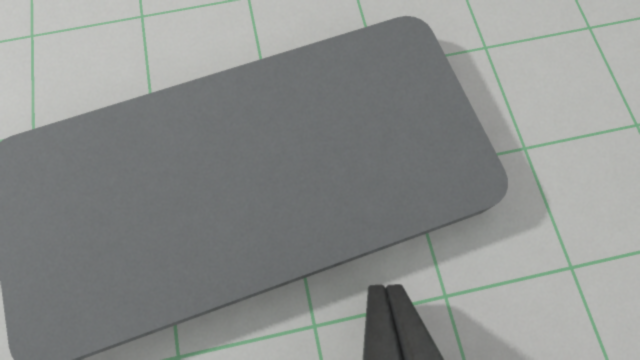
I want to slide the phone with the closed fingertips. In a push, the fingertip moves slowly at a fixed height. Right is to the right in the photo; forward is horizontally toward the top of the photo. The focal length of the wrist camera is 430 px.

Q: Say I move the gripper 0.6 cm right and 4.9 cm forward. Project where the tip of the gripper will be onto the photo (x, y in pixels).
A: (397, 134)

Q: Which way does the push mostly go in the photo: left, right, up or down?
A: up

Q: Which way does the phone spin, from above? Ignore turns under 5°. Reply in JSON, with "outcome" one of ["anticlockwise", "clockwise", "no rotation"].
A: {"outcome": "anticlockwise"}
